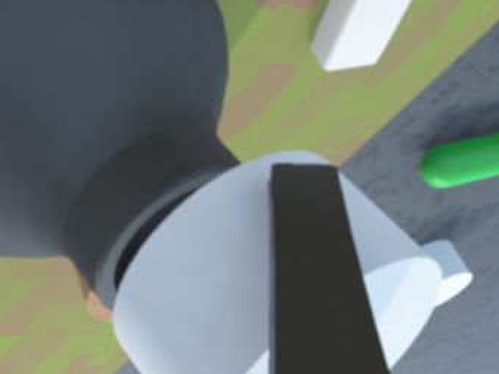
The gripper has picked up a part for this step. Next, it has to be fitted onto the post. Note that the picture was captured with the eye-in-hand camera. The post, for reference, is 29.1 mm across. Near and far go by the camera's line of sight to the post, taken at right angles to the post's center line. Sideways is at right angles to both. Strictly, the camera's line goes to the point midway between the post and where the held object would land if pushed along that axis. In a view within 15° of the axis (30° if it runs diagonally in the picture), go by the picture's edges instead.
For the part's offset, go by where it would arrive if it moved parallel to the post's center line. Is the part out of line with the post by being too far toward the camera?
Yes
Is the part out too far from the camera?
No
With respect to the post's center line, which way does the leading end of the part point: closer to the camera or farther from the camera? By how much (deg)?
Farther, 1°
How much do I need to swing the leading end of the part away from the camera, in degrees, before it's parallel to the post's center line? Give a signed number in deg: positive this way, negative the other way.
-1
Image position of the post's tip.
(184, 246)
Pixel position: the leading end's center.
(231, 259)
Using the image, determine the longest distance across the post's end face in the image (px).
191 px
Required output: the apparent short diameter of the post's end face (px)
96 px
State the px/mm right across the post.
6.8
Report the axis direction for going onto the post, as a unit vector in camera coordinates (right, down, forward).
[-0.58, -0.65, 0.49]
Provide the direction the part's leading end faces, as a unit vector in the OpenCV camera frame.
[-0.58, -0.64, 0.51]
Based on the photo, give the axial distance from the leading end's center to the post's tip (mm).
12.4 mm
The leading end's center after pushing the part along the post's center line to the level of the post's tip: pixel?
(178, 198)
